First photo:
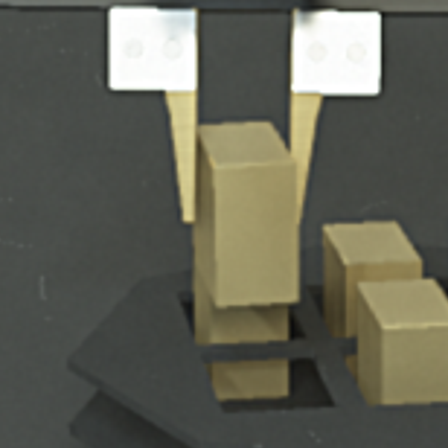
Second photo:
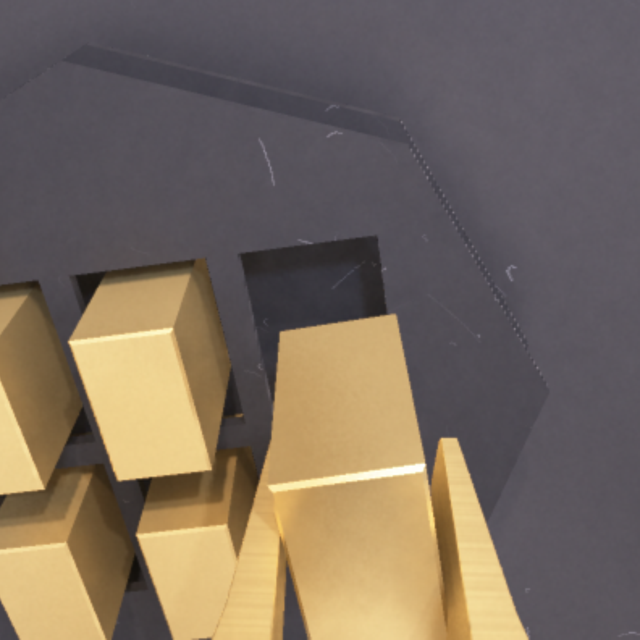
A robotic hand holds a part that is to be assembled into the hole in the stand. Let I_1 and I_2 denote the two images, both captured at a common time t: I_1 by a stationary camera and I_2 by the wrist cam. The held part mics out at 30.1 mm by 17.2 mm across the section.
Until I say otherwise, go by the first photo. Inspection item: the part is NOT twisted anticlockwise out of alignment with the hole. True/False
False
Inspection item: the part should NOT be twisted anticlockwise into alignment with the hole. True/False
True
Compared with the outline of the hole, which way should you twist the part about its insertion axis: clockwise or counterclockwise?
Twist it clockwise.
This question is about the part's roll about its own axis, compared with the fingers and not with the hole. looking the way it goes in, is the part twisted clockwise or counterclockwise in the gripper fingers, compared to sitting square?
counterclockwise
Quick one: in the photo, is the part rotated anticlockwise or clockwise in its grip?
It's rotated anticlockwise in its grip.
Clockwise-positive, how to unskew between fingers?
+10°
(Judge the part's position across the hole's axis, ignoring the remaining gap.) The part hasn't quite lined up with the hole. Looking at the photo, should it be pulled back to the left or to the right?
It should be pulled back to the right.
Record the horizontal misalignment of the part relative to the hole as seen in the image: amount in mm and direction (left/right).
4.7 mm left
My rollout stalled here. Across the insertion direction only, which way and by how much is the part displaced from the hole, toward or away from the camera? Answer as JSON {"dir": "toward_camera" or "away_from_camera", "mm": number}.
{"dir": "toward_camera", "mm": 2.8}
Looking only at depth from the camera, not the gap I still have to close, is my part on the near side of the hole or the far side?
It's on the near side.
